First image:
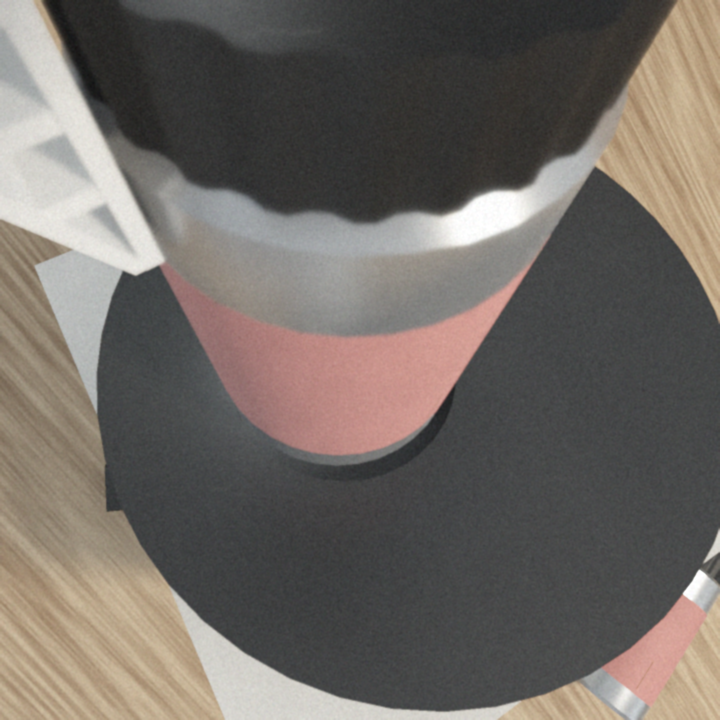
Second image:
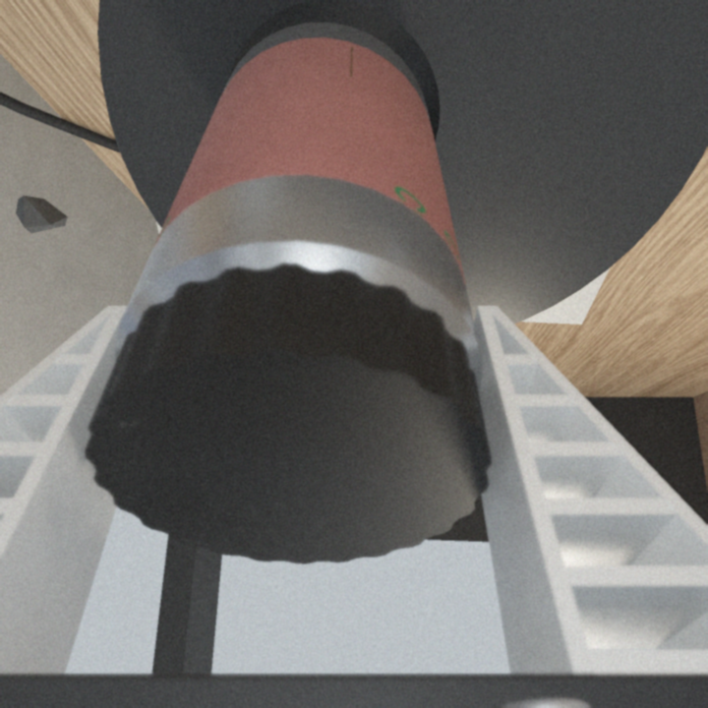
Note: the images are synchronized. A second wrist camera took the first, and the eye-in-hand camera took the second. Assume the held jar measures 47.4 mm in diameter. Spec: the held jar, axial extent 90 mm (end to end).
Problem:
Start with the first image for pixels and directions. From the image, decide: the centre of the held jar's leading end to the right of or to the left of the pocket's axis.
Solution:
Left
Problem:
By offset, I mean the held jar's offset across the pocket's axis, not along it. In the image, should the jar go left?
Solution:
No
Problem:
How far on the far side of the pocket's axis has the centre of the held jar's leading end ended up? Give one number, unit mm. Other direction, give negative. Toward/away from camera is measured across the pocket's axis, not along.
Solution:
-0.7
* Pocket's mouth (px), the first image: (344, 367)
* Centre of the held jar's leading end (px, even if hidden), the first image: (338, 356)
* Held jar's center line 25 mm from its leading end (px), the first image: (340, 300)
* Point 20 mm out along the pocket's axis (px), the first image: (347, 330)
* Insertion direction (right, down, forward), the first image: [-0.06, 0.38, 0.92]
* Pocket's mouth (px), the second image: (333, 121)
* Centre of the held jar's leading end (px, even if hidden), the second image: (325, 135)
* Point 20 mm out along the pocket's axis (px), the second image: (331, 161)
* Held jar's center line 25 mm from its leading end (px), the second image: (320, 191)
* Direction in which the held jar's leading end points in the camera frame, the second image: [0.00, -0.72, 0.69]
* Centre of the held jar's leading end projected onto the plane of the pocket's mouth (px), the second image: (326, 120)
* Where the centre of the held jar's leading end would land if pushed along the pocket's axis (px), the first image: (337, 369)
